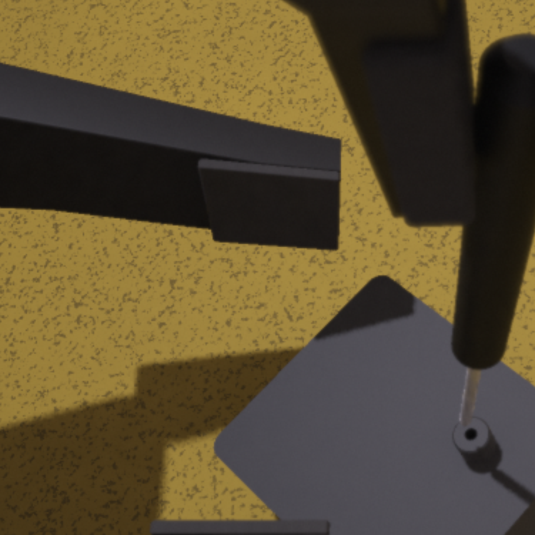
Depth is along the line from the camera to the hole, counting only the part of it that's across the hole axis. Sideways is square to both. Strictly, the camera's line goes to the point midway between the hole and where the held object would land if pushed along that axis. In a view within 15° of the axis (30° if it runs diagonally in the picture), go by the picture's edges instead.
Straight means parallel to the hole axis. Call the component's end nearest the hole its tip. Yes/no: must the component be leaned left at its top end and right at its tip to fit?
yes

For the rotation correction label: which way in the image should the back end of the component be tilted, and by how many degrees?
Left, 13.4°

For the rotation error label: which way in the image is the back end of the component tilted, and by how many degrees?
Right, 13.4°
